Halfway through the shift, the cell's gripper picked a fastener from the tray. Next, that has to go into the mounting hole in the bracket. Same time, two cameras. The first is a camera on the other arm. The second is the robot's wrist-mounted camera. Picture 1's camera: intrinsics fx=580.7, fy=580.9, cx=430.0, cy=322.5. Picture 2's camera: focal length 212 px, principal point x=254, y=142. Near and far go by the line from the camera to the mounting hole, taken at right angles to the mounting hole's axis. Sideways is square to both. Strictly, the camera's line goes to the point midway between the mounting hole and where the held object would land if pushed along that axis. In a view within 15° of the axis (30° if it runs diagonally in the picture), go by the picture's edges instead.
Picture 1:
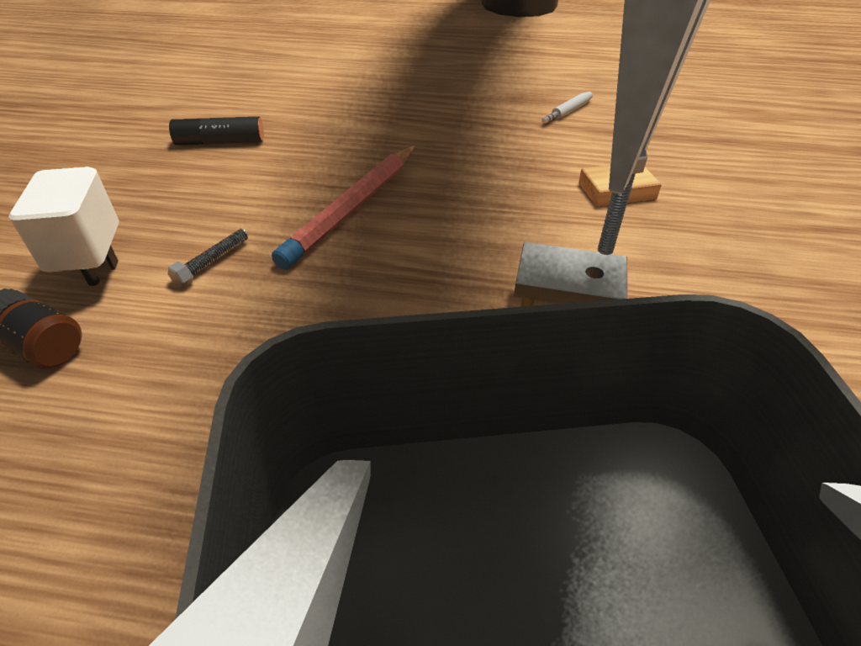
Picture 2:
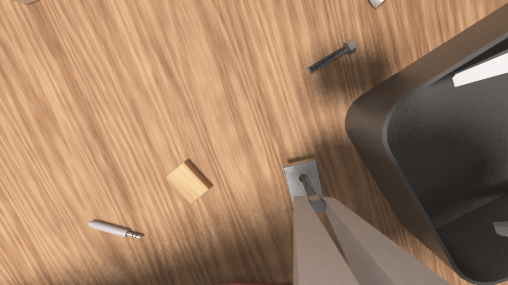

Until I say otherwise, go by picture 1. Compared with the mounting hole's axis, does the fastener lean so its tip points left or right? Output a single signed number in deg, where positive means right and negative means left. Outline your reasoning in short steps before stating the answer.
Tip at x=605, y=250
20 mm back along its center line: x=618, y=202
If it were straight, that would be at x=617, y=204
The difference has a component of 0.3 px right
At about 3.03 px/mm, that's 0.3 / 3.03 = 0.1 mm
Its rear end leans asin(0.1 / 20) = 0° that way
Answer: 0
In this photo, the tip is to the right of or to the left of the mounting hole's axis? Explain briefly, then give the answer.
Tip at x=605, y=250, mounting hole at x=594, y=272
Gap along the axis ≈ 11.0 mm
Pushed straight in, it lands at x=598, y=273
Its miss has a component of 4.4 px right
Scale that way ≈ 2.72 px/mm
Offset = 4.4 / 2.72 = 1.6 mm
Answer: Right
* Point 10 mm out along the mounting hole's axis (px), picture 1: x=600, y=251
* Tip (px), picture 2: x=306, y=181
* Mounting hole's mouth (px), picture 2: x=303, y=178
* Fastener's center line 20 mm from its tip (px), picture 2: x=311, y=192
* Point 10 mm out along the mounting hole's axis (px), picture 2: x=305, y=182
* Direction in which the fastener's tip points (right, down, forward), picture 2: [0.08, -0.20, 0.98]
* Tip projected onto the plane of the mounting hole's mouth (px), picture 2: x=303, y=176
